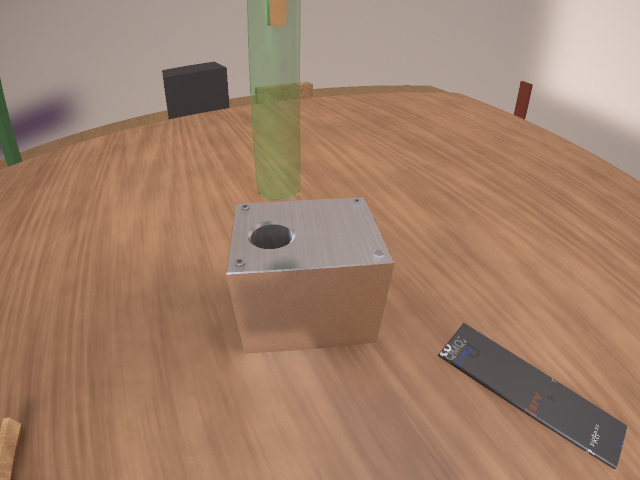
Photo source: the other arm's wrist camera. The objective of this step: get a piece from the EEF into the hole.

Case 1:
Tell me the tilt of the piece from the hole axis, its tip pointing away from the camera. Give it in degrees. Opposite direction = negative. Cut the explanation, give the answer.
0
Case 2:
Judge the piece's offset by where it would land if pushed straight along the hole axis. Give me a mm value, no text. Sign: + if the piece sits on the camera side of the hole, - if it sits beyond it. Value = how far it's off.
1.3
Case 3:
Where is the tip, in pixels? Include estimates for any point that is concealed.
(278, 190)
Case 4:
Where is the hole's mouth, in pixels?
(271, 234)
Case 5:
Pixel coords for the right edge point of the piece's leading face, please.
(298, 189)
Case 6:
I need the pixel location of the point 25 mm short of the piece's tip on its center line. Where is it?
(276, 132)
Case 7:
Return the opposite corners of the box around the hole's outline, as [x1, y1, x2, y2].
[250, 222, 292, 247]
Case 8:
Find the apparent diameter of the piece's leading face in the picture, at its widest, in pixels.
39 px
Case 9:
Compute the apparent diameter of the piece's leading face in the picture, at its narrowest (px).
19 px
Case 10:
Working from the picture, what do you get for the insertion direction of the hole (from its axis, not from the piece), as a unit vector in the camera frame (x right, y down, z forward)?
[-0.02, 0.80, 0.60]
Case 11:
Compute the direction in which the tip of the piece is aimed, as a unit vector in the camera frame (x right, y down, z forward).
[-0.02, 0.80, 0.60]
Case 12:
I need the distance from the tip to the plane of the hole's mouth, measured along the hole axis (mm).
22.9 mm
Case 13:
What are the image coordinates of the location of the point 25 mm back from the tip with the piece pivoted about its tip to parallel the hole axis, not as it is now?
(276, 132)
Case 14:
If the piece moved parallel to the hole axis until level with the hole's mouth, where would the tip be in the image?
(281, 235)
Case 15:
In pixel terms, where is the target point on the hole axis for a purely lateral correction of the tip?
(268, 189)
